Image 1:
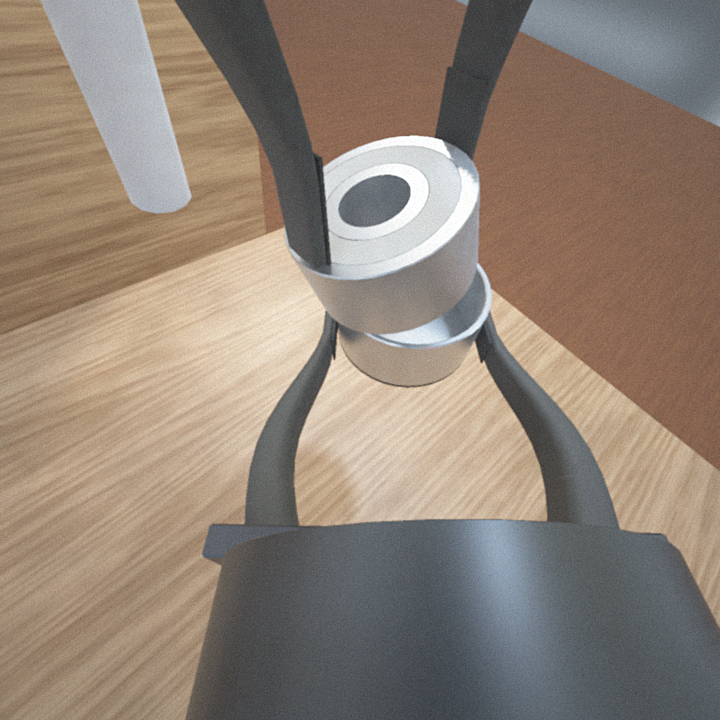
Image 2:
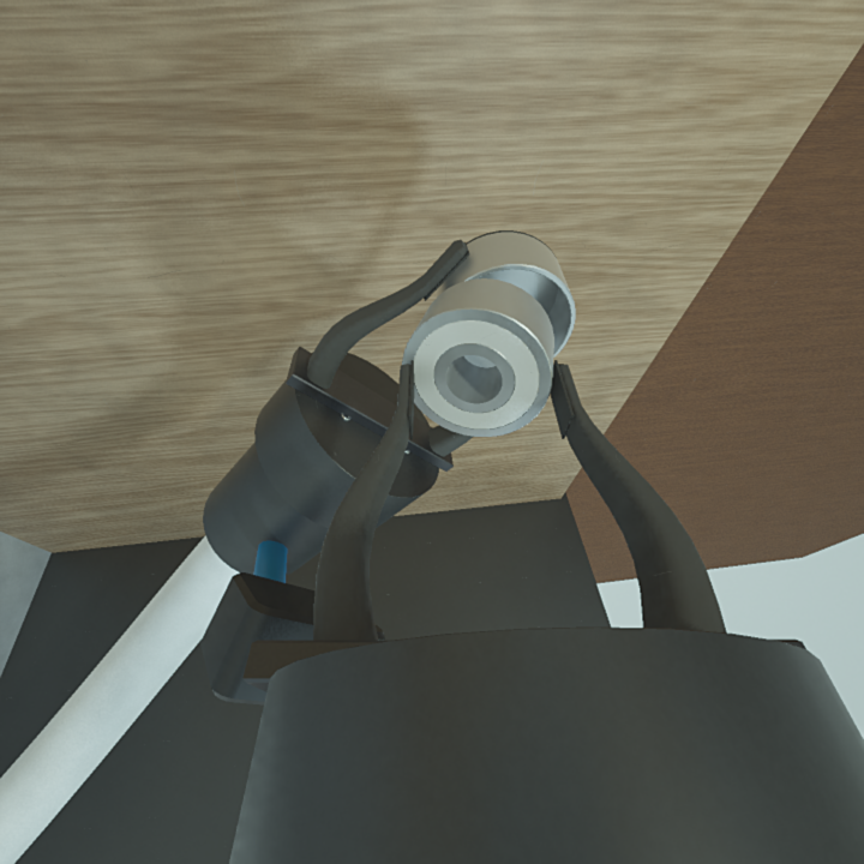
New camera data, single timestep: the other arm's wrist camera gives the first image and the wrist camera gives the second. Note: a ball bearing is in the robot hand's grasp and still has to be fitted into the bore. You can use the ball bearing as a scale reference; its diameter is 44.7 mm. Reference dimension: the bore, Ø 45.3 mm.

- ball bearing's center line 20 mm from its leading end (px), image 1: (375, 204)
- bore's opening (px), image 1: (412, 283)
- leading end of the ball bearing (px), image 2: (484, 345)
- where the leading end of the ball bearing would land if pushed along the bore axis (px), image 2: (481, 325)

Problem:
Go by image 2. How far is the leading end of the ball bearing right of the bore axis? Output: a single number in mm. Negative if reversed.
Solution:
-7.6

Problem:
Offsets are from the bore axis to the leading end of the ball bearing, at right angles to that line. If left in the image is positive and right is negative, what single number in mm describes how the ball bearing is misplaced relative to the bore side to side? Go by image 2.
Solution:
+7.6 mm

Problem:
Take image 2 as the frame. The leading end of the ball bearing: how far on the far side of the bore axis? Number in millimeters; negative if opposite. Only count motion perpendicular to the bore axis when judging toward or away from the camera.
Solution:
-4.0

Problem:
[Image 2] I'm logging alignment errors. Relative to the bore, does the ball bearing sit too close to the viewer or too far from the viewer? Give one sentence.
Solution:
It sits too close to the viewer.
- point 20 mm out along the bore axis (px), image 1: (423, 228)

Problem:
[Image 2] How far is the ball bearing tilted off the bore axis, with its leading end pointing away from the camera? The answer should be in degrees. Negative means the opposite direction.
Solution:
+12

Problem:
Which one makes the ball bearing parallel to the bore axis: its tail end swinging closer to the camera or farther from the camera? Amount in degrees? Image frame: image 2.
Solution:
farther, 12°
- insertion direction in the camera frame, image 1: [-0.01, 0.53, 0.85]
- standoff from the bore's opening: 11.3 mm
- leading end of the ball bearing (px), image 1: (392, 265)
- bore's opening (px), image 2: (504, 330)

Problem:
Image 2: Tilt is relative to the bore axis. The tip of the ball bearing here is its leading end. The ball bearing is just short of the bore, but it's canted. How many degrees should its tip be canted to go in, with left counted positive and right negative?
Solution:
+12°

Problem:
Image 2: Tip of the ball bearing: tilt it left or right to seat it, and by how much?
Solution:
Left by 12°
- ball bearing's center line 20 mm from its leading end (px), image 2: (474, 378)
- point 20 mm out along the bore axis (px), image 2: (512, 367)
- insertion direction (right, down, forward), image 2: [0.00, -0.77, 0.64]
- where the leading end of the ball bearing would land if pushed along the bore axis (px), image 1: (389, 293)

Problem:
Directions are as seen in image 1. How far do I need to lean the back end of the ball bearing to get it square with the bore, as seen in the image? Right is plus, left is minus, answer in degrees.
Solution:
16°

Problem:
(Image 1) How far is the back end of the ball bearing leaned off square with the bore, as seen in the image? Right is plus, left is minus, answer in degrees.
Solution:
-16°
